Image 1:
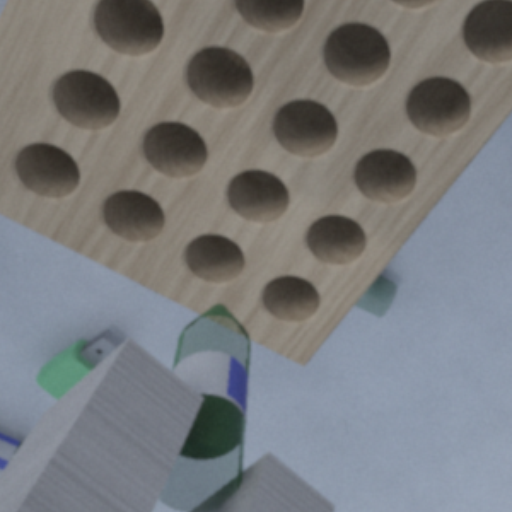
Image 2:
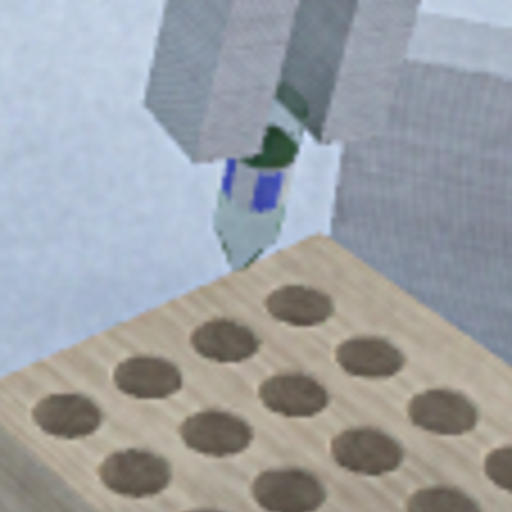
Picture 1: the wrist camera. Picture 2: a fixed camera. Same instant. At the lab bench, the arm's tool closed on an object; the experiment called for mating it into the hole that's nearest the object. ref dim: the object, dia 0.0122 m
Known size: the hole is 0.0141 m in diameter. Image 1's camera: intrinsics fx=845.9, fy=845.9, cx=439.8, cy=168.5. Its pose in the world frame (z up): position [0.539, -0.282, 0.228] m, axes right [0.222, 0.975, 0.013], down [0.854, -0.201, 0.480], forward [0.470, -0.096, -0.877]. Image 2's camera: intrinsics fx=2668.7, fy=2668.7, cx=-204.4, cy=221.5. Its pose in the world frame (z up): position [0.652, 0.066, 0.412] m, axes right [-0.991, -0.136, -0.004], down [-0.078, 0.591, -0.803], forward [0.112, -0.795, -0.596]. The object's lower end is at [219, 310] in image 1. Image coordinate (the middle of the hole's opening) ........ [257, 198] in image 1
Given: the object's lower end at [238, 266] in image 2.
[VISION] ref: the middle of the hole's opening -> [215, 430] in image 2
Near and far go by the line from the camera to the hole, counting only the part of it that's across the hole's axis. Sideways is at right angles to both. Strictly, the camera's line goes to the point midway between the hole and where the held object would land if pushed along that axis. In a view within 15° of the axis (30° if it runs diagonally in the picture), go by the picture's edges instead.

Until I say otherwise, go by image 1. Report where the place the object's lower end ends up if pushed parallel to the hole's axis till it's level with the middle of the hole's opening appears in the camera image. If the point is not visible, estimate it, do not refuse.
[258, 195]

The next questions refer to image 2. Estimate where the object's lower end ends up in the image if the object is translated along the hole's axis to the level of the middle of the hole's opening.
[218, 432]

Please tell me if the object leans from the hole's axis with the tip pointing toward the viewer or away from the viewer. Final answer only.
Away

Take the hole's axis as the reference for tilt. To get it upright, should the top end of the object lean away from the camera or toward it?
away

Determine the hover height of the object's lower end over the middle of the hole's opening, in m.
0.0417 m

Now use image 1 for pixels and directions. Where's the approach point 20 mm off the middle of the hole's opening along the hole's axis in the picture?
[240, 247]

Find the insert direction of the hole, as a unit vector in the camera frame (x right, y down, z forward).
[-0.01, -0.48, 0.88]

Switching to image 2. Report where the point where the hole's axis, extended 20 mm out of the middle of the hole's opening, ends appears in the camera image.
[224, 352]

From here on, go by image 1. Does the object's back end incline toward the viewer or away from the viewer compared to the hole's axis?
Toward

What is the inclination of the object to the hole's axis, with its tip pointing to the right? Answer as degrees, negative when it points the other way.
-6

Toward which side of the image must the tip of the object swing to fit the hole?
Right

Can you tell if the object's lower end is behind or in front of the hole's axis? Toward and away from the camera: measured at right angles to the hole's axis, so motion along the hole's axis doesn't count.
In front
